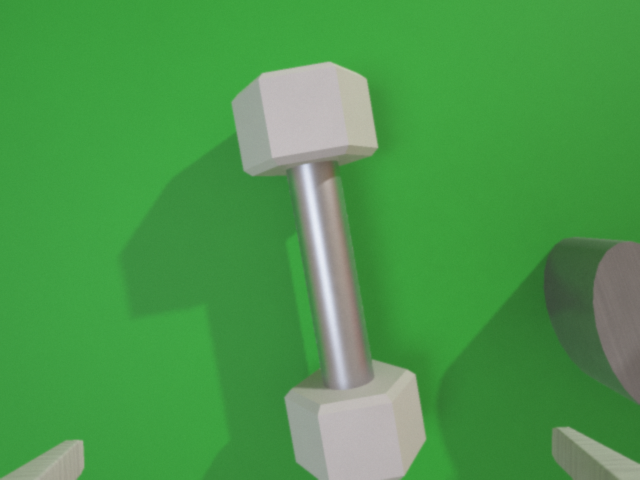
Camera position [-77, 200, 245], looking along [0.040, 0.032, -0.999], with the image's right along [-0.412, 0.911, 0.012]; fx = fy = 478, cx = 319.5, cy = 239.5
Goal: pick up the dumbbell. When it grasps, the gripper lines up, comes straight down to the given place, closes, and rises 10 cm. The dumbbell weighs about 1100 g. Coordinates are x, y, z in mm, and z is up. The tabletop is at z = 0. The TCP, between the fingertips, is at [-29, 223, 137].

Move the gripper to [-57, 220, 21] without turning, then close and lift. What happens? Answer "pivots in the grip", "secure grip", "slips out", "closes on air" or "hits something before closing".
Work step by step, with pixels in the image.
Open fingertips: [219, 275] and [448, 270]
Their height above the table: 21 mm
Way in: clear.
The fingers overlap it by 18 mm from their tips.
Width at the pads: 25 mm
Once gripped, the pads press on it about 10° from head-on.
Weight: about 1100 g
Center of mass: [330, 274], 1 mm horizontally from the middle of where it's gripped
The pads can hold that.
Answer: secure grip

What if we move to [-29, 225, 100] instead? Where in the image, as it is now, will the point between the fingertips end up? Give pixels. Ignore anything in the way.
[321, 390]

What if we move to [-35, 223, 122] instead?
[328, 399]

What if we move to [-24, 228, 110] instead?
[325, 423]

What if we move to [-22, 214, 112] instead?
[278, 415]

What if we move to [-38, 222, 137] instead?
[329, 410]

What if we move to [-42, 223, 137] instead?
[340, 396]

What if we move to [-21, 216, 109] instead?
[282, 415]

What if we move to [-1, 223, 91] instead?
[283, 455]
